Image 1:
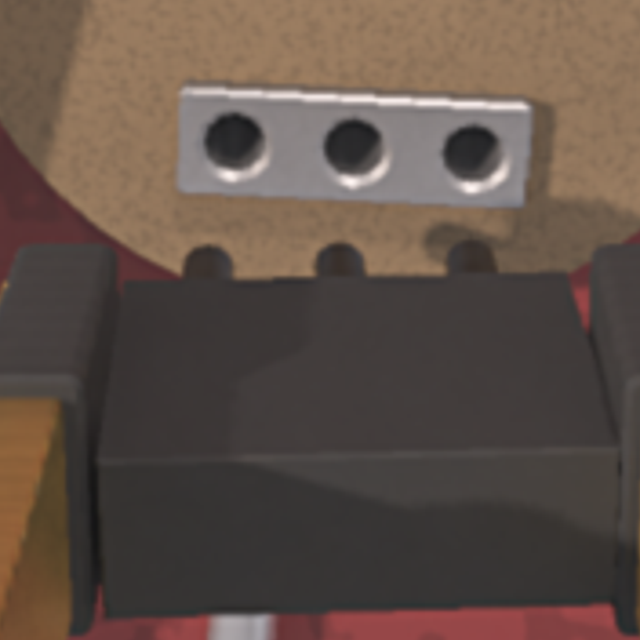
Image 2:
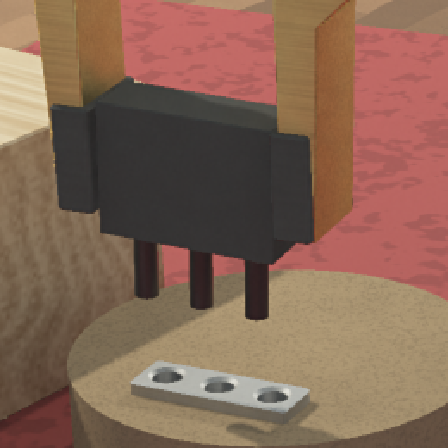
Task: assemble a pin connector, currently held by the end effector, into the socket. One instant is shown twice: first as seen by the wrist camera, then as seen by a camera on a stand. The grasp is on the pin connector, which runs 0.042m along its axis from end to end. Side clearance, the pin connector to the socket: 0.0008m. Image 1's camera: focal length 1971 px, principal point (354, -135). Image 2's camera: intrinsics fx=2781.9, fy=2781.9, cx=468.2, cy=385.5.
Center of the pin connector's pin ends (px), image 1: (339, 265)
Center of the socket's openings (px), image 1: (354, 151)
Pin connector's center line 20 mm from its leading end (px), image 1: (348, 377)
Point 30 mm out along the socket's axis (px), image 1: (354, 290)
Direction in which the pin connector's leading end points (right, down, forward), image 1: [-0.04, -0.26, 0.96]
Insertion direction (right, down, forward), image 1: [0.00, -0.26, 0.97]
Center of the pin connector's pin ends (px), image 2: (201, 305)
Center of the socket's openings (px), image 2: (219, 384)
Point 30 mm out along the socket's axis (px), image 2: (211, 247)
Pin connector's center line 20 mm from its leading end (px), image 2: (200, 211)
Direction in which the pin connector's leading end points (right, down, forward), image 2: [-0.03, 0.89, 0.45]
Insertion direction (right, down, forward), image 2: [0.01, 0.90, 0.43]
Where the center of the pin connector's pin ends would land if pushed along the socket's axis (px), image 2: (206, 390)
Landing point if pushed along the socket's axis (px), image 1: (340, 181)
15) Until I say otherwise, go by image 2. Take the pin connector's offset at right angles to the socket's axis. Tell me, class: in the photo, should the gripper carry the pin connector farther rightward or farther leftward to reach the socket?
It should carry it farther rightward.
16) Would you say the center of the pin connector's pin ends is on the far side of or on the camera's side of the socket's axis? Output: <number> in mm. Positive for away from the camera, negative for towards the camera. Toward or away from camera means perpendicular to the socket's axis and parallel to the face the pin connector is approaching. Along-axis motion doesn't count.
-2.3
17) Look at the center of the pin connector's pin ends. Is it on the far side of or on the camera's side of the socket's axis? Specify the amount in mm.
Camera's side, 2.3 mm
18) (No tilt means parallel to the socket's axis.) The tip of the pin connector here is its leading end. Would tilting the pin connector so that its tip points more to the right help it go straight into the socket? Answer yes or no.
yes
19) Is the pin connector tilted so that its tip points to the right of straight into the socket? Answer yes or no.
no
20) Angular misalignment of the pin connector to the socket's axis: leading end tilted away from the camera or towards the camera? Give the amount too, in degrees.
Away, 1 degree
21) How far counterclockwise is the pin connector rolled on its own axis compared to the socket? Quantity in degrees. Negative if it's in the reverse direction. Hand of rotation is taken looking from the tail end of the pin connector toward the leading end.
3
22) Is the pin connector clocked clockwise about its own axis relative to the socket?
No
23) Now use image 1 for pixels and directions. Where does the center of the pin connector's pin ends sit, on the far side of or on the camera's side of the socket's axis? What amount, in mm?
Far side, 3.3 mm
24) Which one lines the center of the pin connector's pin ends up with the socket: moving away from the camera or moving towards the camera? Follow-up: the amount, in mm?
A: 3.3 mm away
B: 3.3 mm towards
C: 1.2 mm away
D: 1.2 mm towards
B
